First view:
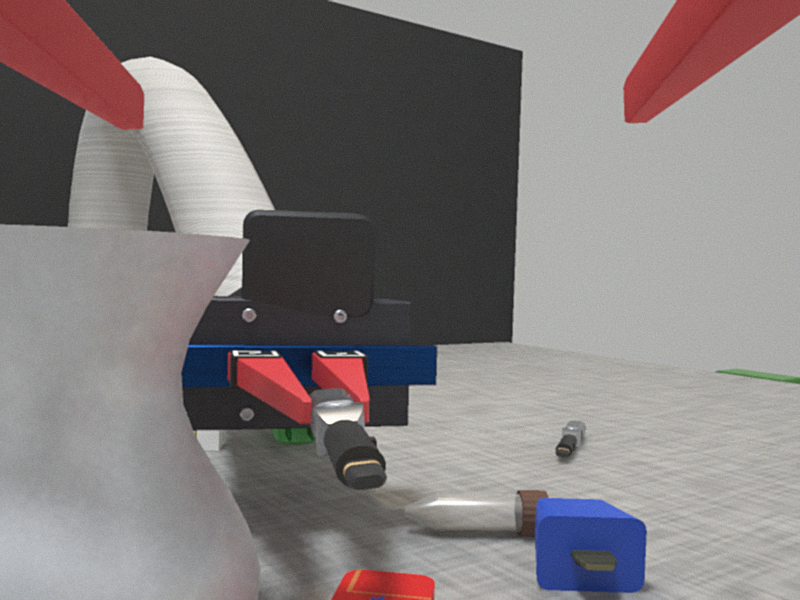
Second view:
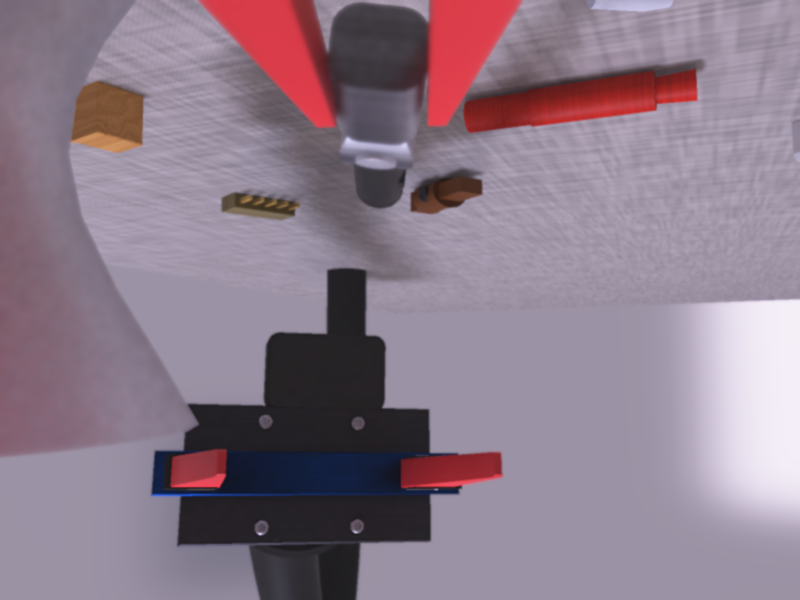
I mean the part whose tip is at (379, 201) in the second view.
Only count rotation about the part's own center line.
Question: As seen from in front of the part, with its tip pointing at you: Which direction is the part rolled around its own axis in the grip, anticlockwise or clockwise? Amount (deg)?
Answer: 6° anticlockwise

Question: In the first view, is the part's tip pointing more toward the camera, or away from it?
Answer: Toward
